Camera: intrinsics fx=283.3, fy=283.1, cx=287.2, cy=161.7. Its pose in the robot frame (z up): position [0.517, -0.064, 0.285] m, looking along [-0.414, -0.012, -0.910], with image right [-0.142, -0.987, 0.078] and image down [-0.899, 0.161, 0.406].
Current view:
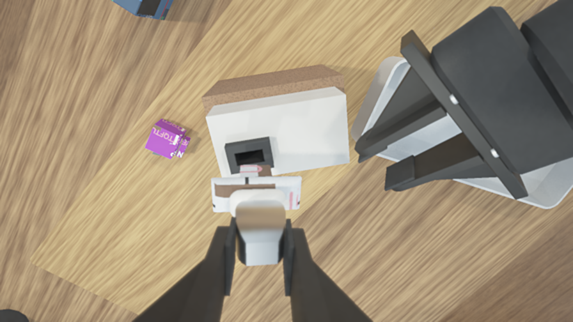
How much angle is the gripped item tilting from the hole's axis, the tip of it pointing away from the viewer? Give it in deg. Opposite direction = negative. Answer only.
+1
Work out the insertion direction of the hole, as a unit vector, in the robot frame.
[0.00, 0.00, -1.00]
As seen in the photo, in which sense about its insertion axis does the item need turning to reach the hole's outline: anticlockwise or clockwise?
anticlockwise
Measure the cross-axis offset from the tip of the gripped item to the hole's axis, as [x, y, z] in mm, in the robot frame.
[3.9, 3.1, 0.0]
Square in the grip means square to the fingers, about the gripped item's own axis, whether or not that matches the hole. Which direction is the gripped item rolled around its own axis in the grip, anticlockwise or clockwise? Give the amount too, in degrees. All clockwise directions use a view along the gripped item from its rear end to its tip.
anticlockwise, 2°
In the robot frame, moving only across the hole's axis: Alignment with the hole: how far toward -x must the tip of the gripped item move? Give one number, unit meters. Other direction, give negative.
-0.0039
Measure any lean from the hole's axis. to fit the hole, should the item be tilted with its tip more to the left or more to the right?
right
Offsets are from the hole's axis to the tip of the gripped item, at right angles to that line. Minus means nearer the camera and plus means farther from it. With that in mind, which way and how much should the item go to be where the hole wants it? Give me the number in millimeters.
-2.9 mm
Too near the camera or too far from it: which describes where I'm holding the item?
Too far from it.
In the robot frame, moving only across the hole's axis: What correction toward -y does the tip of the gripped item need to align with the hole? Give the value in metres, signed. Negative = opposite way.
-0.0031
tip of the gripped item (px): x=255, y=171
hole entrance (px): x=249, y=157
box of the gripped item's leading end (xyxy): [241, 164, 268, 177]
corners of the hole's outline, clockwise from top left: x=234, y=153, x=262, y=149, x=264, y=161, x=237, y=166
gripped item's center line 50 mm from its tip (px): x=259, y=219
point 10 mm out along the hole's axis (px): x=249, y=164
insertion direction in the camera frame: [-0.08, -0.41, 0.91]
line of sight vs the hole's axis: 23°
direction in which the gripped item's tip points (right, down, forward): [-0.14, -0.39, 0.91]
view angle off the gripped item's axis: 25°
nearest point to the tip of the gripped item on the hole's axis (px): x=248, y=166
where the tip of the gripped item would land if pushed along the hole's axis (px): x=255, y=162
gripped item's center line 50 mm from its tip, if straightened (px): x=252, y=221
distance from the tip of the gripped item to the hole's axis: 0.0050 m
